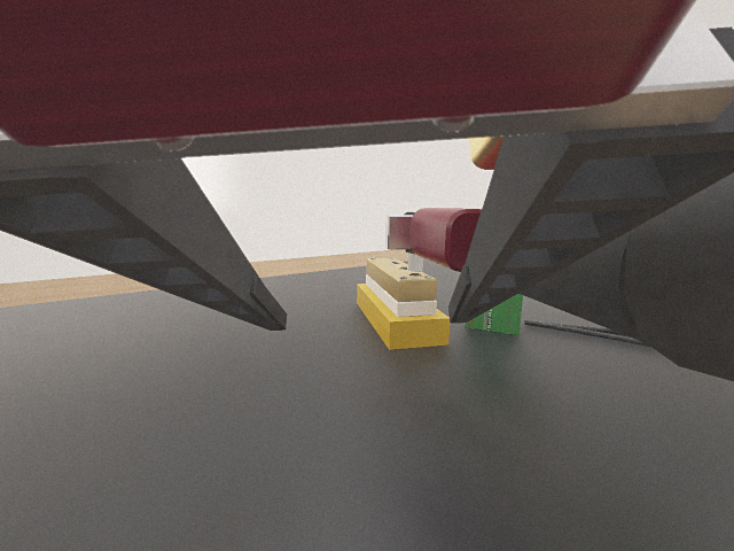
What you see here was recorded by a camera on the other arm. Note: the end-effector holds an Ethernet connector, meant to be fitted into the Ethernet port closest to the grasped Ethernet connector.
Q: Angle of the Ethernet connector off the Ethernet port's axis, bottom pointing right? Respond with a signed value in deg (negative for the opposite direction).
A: 0
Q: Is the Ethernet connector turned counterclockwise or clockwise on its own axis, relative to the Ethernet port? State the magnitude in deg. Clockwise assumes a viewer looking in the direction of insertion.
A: Unclear from this view: probably between 8° counterclockwise and 46° counterclockwise. A closer look or another angle would help.
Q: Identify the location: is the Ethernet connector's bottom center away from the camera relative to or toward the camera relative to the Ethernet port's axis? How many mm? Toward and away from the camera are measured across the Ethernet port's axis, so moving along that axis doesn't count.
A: Unclear from this view: somewhere between 8.0 mm toward and 12.0 mm away. A closer look or another angle would help.
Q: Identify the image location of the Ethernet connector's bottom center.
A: (415, 270)
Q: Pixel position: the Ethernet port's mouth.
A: (416, 274)
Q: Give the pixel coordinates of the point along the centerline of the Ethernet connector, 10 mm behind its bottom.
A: (415, 258)
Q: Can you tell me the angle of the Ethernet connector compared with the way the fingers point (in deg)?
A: 90
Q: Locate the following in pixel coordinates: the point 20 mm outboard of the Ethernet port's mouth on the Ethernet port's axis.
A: (417, 250)
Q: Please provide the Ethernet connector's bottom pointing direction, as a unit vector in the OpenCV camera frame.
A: [-0.01, 0.98, 0.20]
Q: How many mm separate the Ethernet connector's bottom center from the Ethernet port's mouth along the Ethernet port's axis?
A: 3.1 mm
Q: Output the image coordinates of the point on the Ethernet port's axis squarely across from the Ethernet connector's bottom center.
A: (417, 271)
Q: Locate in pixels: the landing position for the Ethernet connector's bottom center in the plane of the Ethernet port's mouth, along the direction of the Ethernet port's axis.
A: (415, 274)
